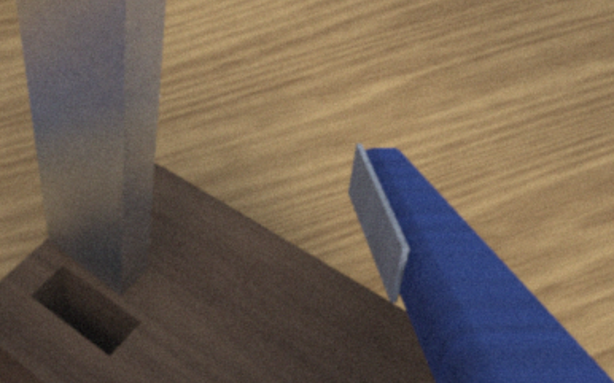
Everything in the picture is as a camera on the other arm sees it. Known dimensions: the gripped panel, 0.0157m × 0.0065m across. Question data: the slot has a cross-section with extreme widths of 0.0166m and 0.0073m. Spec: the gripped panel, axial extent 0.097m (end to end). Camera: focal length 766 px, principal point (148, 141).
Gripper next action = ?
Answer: Swing the gripped panel's back end 6 deg to the far side, pivoting on its lower end. Move the gripped panel 0.0030 m left and 0.0091 m to the near side. Then guide it straight in.
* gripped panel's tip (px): (97, 254)
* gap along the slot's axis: 0.0011 m
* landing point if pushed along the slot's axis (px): (97, 258)
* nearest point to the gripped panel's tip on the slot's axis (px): (84, 305)
